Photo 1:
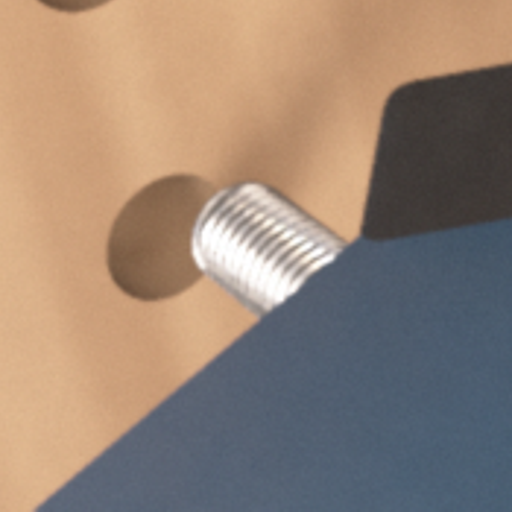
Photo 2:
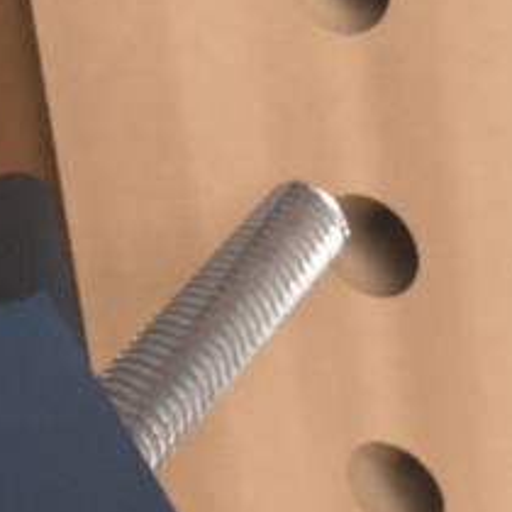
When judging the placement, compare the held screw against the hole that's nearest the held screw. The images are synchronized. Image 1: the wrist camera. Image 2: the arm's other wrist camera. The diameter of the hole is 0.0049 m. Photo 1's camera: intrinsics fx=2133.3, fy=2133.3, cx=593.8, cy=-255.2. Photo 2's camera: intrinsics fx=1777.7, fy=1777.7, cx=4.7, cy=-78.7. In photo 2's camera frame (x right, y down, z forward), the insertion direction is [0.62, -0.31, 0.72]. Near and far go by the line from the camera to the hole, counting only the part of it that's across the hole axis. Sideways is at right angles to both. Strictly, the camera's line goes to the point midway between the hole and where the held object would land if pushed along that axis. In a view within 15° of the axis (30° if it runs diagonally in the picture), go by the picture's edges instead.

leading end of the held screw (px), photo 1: (239, 229)
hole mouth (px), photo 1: (167, 237)
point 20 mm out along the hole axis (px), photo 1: (489, 497)
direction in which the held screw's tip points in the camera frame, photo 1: [-0.57, -0.16, 0.81]
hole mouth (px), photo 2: (367, 246)
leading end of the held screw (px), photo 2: (308, 218)
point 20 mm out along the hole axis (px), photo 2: (93, 500)
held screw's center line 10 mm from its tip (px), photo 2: (195, 345)
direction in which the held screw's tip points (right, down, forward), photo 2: [0.57, -0.38, 0.73]
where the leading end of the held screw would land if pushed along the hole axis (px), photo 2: (311, 215)
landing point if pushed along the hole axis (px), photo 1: (234, 226)
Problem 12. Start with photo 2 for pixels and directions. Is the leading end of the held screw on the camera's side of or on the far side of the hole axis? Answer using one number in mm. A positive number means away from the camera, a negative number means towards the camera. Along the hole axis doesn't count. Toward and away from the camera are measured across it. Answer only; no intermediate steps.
1.2
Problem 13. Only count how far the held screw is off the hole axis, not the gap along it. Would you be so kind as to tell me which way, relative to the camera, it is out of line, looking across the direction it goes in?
Away from the camera
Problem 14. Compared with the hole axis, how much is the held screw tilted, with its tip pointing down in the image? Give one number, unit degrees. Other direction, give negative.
-5
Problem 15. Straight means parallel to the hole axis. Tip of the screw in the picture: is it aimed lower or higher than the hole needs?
higher
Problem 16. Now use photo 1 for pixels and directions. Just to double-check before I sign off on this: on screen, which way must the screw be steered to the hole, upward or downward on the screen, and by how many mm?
Downward, 1.8 mm
